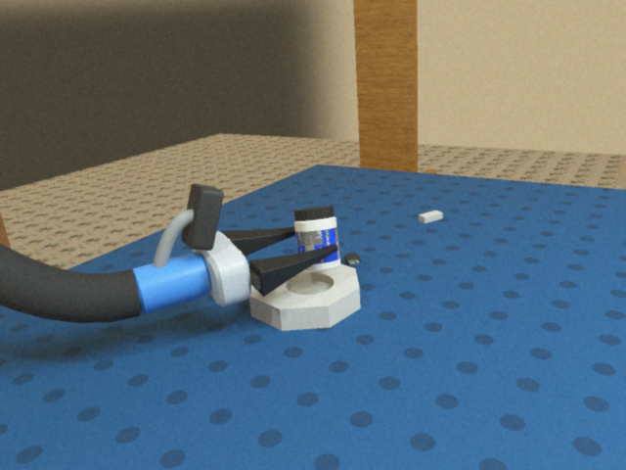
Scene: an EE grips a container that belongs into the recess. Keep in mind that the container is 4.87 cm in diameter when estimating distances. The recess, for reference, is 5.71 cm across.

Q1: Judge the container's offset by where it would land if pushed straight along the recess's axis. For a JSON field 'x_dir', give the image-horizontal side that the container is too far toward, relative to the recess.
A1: right

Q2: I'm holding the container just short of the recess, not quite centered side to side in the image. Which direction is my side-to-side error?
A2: Rightward.

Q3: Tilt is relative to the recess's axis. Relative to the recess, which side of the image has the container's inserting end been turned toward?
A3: Right

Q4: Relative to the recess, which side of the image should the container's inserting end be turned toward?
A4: Left

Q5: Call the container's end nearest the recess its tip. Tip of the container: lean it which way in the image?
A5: Left

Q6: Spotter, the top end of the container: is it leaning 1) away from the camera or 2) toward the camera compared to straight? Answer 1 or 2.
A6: 1

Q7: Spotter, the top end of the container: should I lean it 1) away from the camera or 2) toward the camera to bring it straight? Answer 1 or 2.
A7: 2
